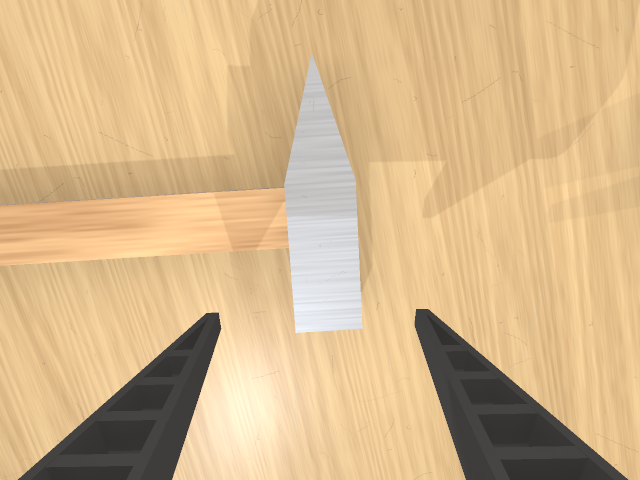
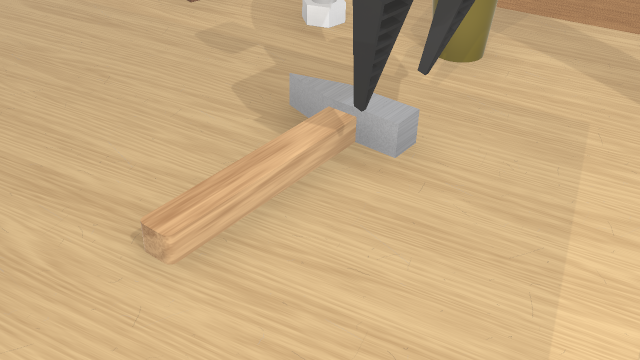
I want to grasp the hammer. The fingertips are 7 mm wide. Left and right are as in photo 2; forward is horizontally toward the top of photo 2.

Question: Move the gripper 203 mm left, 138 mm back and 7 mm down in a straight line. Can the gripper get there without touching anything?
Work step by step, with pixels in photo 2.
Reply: Path of the gripper's tip: (392, 88) to (21, 213)
Height above the table: 45 mm to 38 mm
Nothing is in the way.
Answer: Yes
